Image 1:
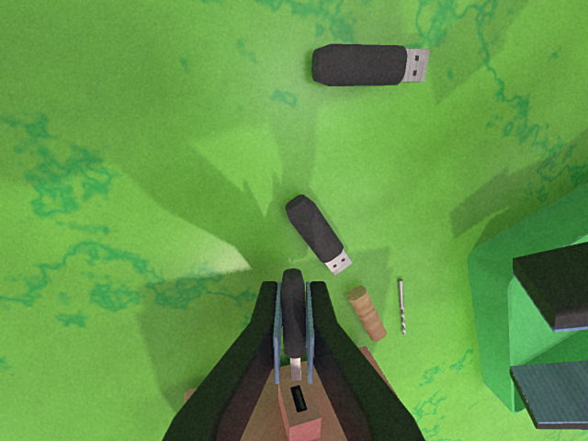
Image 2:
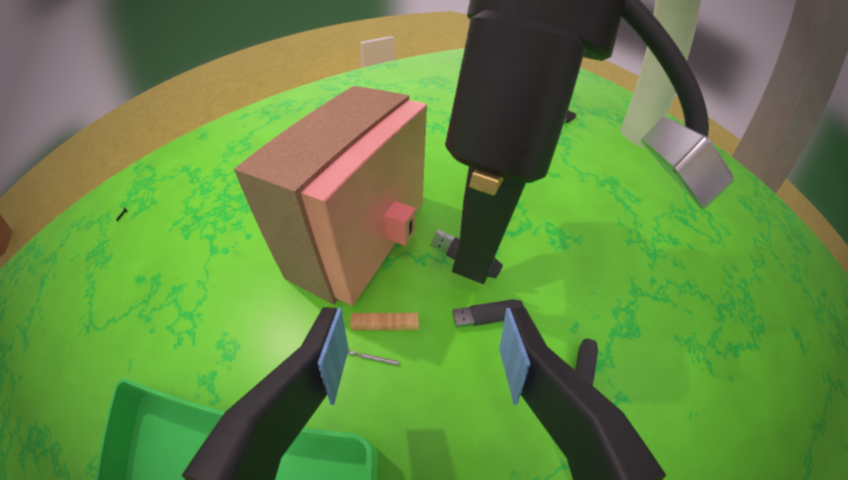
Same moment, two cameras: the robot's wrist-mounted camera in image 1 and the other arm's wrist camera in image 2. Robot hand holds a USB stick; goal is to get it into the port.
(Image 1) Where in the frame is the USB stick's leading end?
[296, 370]
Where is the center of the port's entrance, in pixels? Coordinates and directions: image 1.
[298, 398]
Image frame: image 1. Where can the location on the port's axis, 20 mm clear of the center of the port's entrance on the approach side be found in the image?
[299, 369]
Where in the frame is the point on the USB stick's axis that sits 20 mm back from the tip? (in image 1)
[294, 332]
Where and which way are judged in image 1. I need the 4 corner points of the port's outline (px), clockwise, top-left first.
[289, 387], [299, 384], [307, 409], [297, 413]
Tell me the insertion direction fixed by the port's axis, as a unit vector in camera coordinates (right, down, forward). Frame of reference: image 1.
[-0.01, 0.91, 0.42]
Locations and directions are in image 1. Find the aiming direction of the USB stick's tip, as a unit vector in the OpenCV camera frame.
[0.03, 0.97, 0.24]
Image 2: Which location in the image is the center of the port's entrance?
[410, 227]
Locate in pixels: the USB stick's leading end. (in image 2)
[434, 237]
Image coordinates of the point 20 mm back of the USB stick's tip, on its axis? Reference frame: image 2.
[461, 251]
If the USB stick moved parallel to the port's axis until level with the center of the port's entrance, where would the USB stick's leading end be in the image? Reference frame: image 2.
[411, 229]
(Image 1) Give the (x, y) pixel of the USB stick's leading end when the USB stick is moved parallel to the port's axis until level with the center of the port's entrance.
[295, 393]
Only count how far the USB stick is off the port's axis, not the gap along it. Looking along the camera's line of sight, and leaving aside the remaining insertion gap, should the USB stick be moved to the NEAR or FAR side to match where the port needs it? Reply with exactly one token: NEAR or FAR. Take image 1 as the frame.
NEAR
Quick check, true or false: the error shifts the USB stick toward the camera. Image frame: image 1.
False
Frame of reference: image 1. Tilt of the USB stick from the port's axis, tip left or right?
Right
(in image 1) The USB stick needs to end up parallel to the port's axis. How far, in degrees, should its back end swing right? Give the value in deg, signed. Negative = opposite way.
3
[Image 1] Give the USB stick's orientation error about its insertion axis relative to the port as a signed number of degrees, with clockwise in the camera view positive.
16°
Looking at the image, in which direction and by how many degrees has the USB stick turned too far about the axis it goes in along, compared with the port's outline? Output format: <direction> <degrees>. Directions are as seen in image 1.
clockwise 16
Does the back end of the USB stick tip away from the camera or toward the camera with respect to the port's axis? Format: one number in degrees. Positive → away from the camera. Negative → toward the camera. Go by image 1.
11
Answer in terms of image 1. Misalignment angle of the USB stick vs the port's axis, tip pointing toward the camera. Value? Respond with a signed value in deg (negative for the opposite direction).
11
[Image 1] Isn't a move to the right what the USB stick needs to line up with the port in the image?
Yes
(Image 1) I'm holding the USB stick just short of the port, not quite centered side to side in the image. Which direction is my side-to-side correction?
Rightward.
